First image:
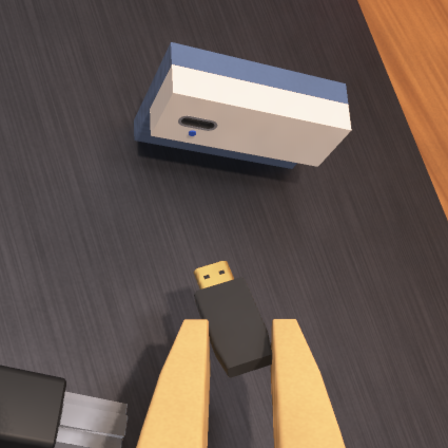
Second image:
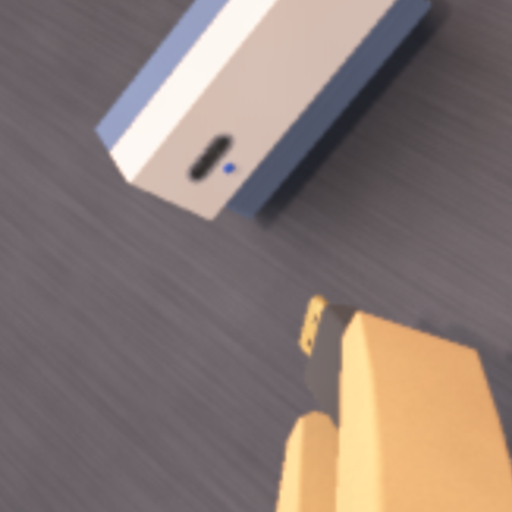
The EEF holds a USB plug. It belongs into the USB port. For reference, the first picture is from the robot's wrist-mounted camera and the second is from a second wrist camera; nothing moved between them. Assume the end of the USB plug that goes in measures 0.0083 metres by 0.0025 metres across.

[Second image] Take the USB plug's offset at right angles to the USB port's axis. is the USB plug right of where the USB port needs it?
no
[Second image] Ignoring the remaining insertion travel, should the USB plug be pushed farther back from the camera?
Yes.
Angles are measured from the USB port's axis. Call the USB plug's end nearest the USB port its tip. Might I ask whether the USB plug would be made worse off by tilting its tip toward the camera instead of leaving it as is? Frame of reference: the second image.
No
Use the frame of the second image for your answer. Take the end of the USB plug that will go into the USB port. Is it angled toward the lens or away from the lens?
Away from the lens
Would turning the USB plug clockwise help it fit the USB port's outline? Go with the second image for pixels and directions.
Yes.
